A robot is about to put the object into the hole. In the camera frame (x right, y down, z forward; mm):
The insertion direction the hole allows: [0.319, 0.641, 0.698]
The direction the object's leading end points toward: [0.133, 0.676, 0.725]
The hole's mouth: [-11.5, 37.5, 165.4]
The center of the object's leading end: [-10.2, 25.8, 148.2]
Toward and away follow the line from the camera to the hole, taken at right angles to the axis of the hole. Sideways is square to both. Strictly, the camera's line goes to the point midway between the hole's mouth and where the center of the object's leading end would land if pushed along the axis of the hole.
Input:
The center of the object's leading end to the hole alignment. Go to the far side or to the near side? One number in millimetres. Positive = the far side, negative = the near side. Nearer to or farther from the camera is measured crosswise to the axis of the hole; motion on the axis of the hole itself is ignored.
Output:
6.8
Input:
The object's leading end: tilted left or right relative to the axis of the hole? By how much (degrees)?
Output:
9° left
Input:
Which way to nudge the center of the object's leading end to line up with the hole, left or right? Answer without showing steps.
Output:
Left
